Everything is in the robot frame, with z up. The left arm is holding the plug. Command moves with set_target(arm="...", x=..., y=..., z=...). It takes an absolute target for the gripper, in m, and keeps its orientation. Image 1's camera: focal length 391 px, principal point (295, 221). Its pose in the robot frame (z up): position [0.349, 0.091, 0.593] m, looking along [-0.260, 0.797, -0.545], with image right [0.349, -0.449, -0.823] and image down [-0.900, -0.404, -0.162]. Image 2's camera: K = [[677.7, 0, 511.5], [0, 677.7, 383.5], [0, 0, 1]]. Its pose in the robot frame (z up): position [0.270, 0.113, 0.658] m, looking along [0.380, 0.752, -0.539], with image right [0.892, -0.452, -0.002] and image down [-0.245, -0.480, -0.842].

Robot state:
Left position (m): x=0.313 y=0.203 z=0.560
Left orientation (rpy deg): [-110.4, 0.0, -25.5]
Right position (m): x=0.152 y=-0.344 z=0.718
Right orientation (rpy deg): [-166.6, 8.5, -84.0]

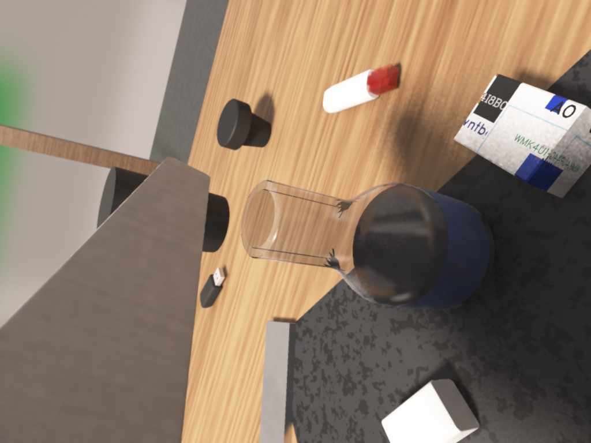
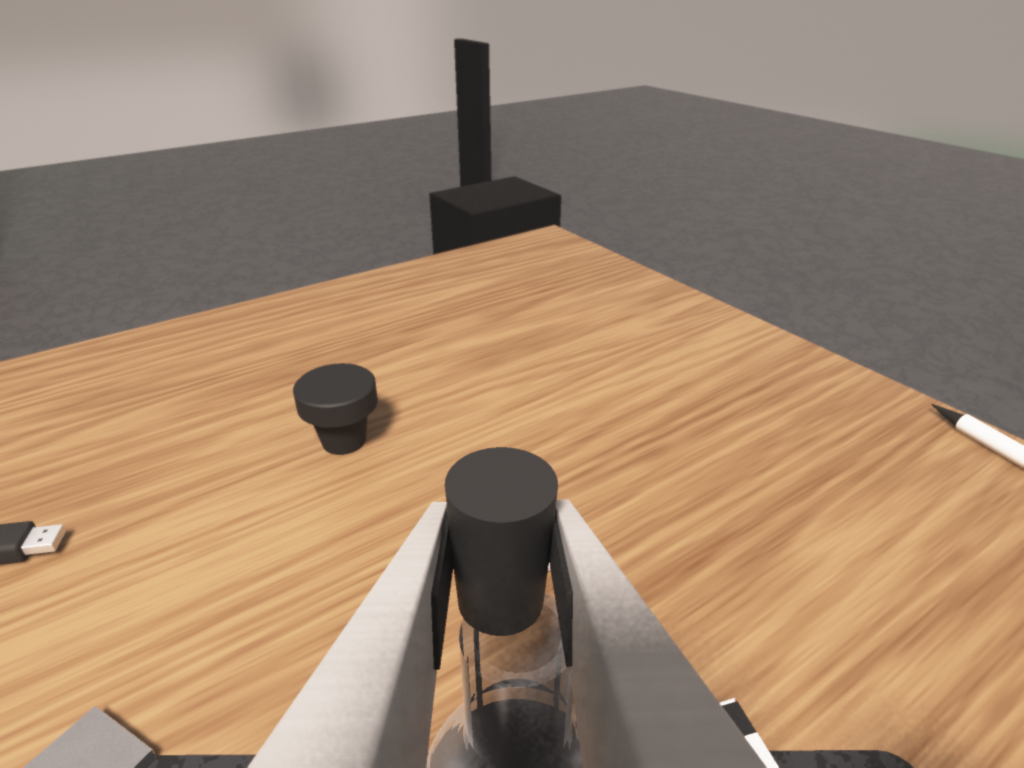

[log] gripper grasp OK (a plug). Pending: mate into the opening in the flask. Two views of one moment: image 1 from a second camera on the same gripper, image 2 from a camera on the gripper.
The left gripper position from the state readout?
x=0.313 y=0.203 z=0.560
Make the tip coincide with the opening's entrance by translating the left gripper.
set_target(arm="left", x=0.317, y=0.203, z=0.547)
